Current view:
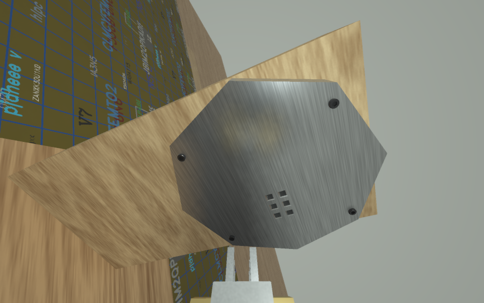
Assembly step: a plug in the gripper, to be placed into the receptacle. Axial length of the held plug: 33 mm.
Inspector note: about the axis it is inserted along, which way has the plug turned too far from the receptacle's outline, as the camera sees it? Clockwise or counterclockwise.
clockwise
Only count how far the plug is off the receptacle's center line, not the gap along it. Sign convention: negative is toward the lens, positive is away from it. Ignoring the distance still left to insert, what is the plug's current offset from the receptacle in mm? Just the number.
-11.2
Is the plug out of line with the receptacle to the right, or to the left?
left
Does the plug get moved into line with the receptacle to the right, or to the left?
right
